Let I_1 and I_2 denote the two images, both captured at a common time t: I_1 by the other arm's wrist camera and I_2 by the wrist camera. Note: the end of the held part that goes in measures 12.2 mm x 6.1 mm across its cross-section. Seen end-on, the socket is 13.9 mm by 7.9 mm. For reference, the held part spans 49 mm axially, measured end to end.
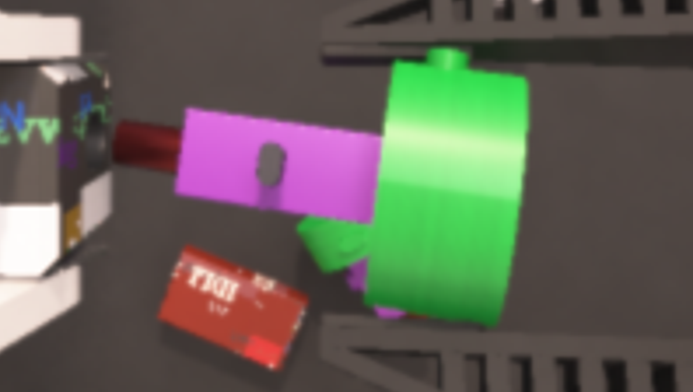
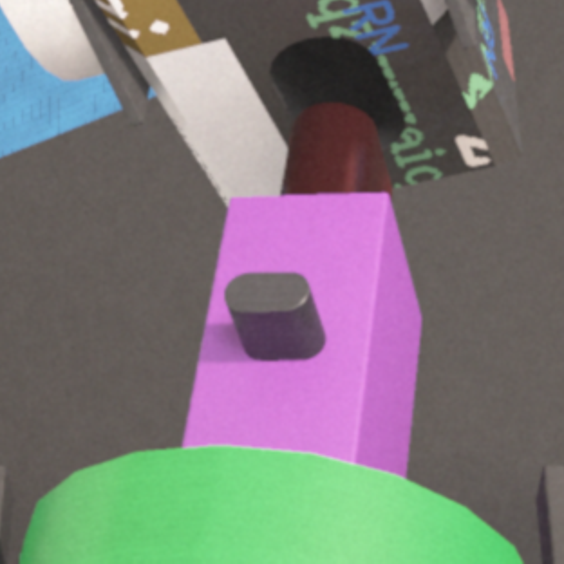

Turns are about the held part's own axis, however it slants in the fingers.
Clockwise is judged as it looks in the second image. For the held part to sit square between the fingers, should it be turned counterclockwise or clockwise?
Clockwise
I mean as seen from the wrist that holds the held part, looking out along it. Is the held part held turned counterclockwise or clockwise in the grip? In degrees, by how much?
12° counterclockwise
